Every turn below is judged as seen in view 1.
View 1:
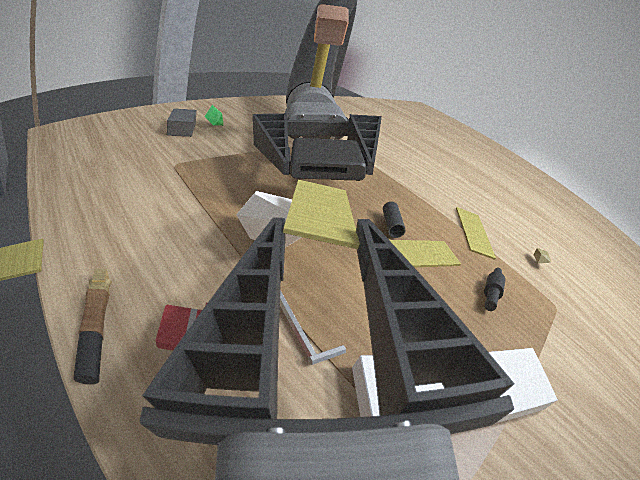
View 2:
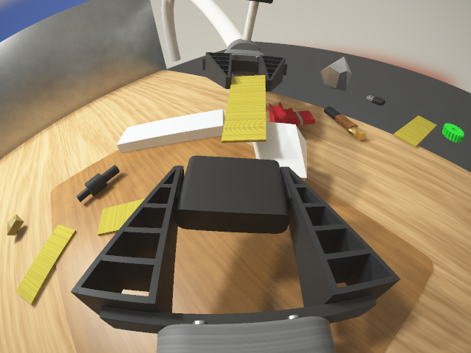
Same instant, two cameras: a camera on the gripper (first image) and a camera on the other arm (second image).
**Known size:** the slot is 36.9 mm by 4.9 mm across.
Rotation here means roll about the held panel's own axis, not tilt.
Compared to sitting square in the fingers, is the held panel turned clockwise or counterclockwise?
clockwise
